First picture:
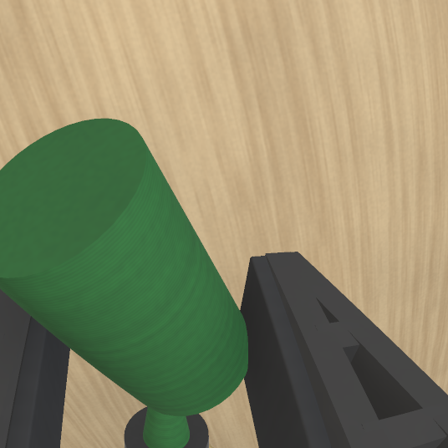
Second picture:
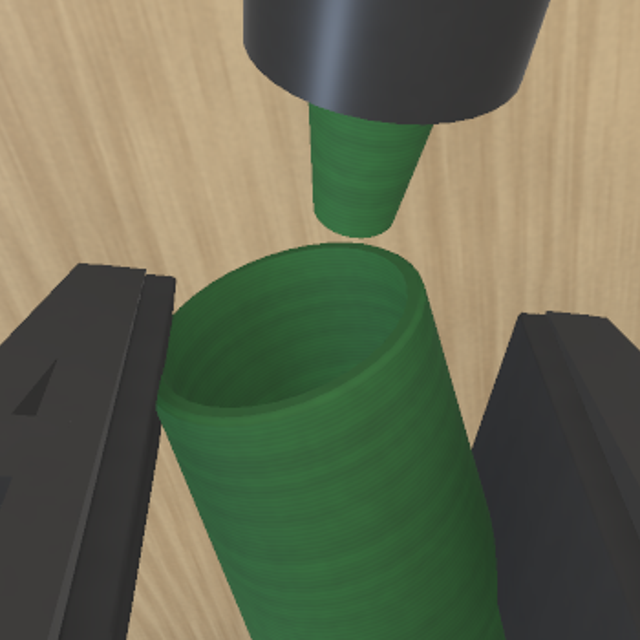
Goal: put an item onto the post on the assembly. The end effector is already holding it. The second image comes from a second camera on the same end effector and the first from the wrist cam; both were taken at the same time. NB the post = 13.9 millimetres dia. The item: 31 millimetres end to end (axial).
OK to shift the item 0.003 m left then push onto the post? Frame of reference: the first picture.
Not yet. Tilt the item's back end 21 degrees right and 18 degrees away from the camera, pivoting on its leading end. Then make that move, and slide it straight on.
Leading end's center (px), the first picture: (187, 354)
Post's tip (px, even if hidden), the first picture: (165, 396)
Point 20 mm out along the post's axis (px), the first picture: (161, 283)
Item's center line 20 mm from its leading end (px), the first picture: (113, 268)
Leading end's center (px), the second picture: (282, 316)
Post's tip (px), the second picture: (353, 210)
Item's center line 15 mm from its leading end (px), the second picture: (353, 521)
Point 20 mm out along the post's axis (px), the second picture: (312, 447)
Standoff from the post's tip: 0.008 m
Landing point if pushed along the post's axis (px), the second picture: (296, 204)
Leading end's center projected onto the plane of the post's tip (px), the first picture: (187, 394)
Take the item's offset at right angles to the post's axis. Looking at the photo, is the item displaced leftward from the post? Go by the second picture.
Yes
